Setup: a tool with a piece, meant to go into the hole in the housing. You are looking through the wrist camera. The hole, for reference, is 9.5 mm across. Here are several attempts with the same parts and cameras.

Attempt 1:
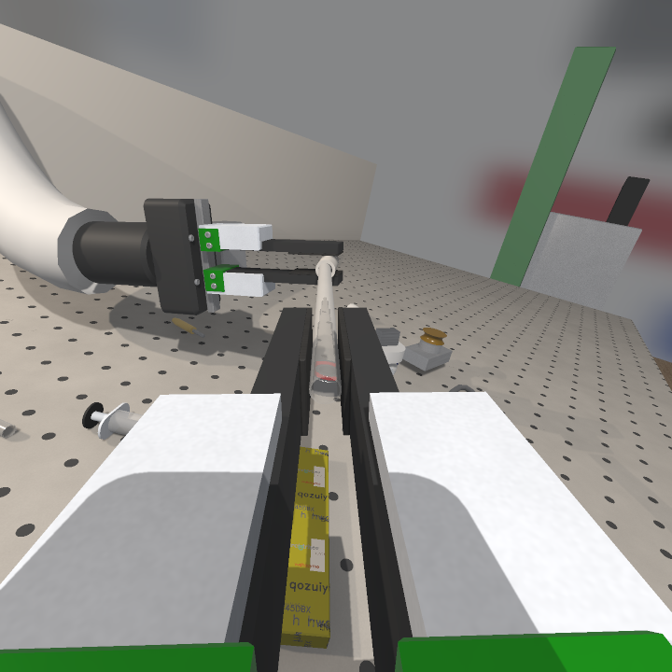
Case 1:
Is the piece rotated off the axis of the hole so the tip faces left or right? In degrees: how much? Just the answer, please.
left, 5.6°
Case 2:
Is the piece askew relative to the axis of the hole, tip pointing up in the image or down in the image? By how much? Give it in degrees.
0.0°
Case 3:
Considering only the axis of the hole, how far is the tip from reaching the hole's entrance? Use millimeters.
Unclear when looking along the axis: probably 0 to 18 mm. A look from the side would settle it.

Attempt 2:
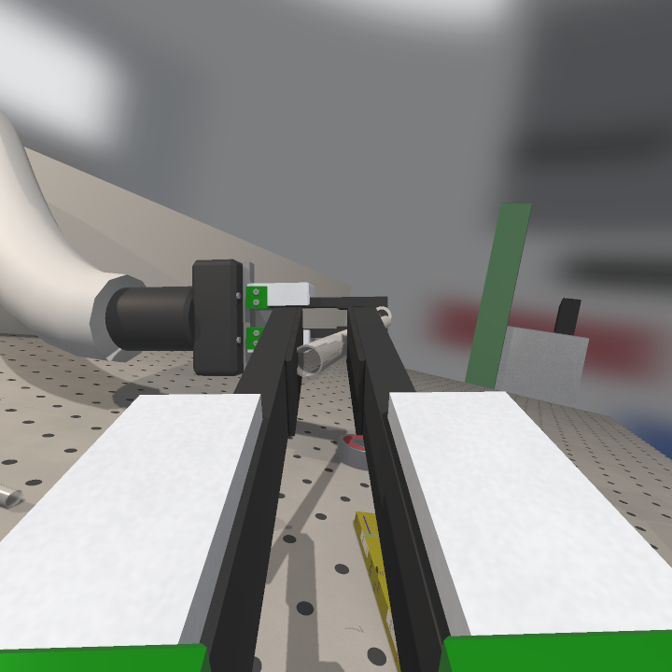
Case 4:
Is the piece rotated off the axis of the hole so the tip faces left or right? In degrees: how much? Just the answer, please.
right, 16.0°
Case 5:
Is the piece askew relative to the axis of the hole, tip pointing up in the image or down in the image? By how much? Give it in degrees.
up, 4.4°
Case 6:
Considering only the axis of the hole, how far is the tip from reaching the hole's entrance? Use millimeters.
Unclear when looking along the axis: probably 0 to 18 mm. A look from the side would settle it.
